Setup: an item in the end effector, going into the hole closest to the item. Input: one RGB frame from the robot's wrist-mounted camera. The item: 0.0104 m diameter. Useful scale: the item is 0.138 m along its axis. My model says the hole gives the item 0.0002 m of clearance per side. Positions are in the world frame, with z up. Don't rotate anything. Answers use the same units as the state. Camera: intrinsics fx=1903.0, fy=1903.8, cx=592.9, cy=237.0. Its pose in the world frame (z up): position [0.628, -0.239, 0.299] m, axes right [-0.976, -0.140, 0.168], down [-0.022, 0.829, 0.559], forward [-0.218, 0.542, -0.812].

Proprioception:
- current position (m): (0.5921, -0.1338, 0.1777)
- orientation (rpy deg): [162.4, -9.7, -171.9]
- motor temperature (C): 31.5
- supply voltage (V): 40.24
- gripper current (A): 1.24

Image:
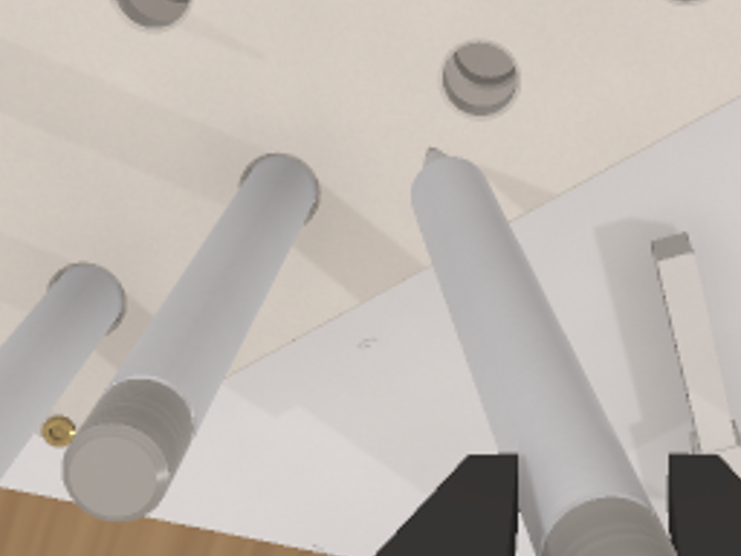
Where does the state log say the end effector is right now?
(0.5921, -0.1338, 0.1777)
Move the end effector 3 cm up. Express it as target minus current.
(0.0000, 0.0000, 0.0300)
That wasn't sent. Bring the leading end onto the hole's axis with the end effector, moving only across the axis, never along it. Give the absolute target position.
(0.5865, -0.1423, 0.1764)
